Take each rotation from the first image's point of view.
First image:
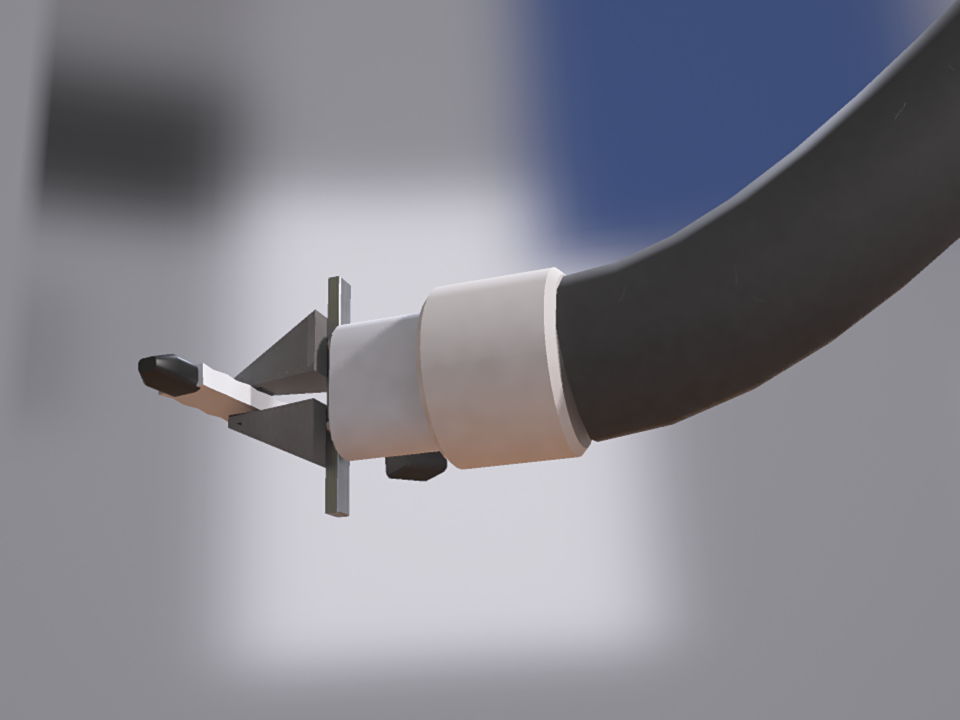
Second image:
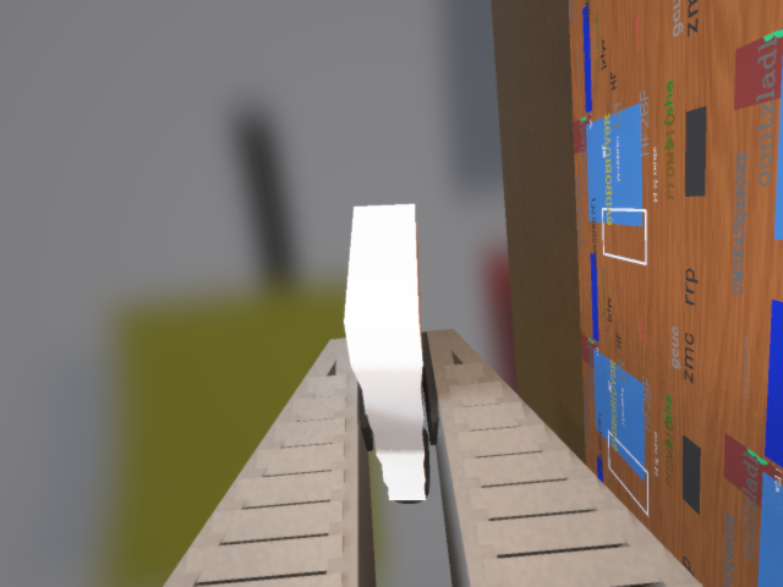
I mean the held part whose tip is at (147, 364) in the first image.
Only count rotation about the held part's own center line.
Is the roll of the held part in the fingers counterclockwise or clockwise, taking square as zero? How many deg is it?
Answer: Counterclockwise, 5°
